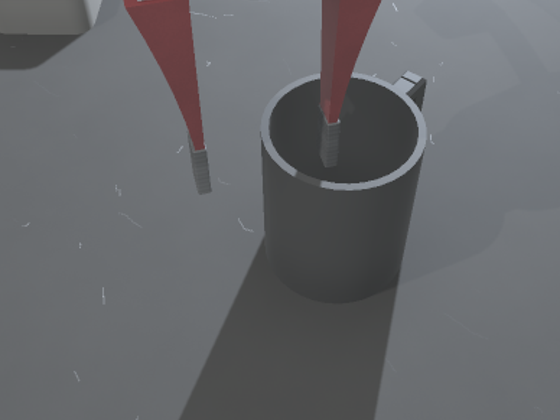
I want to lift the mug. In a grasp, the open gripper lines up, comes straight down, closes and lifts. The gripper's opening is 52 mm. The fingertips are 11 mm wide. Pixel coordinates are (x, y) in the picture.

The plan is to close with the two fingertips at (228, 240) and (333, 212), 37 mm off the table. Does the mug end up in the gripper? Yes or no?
Yes
